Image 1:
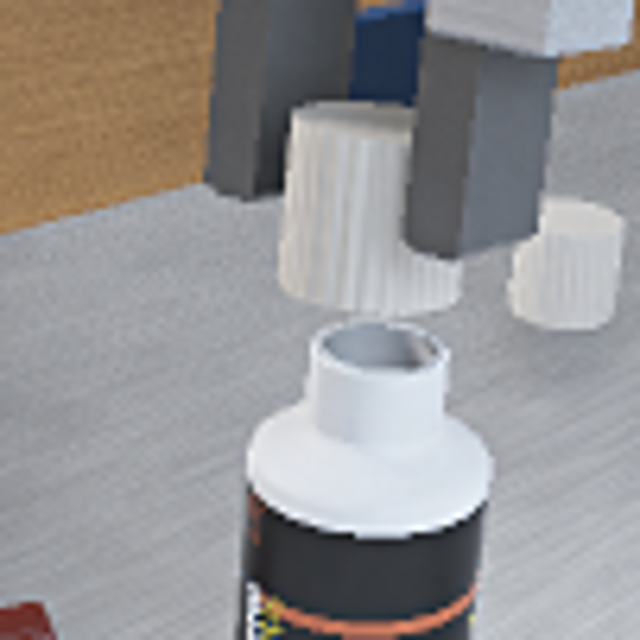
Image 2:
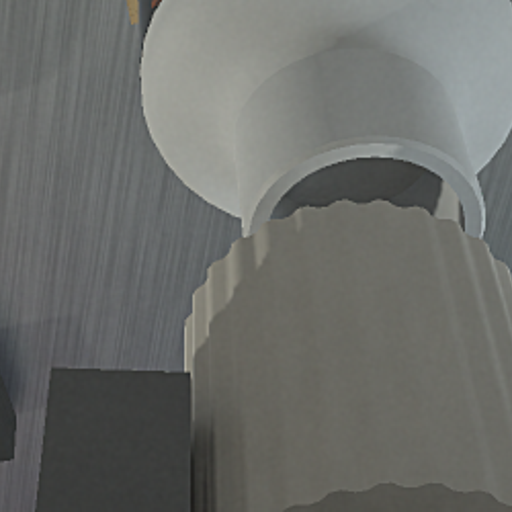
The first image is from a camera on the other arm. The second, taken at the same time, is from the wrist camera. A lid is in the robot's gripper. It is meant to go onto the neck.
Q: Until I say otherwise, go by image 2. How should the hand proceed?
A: Tilt the lid's tail end 6° away from the viewer, pivoting on its leading end. Move the lid 3 mm to the right and 1 mm toward the viewer. Then slide it straight on.
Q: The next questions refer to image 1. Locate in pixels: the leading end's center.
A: (368, 286)
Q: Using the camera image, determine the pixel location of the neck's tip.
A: (380, 347)
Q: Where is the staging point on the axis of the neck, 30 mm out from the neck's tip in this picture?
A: (396, 174)
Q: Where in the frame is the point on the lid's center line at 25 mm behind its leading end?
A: (383, 135)
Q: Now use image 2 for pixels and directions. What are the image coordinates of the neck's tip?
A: (365, 232)
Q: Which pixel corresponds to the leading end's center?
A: (354, 338)
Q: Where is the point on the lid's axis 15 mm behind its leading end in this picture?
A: (376, 487)
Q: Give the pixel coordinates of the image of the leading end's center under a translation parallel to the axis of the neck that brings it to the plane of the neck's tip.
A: (337, 244)
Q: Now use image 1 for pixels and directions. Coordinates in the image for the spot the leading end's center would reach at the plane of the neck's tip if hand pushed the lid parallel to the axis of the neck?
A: (363, 345)
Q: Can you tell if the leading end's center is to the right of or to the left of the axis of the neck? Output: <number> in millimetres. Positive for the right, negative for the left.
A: -3
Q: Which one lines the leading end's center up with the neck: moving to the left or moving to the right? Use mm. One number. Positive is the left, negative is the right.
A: -3
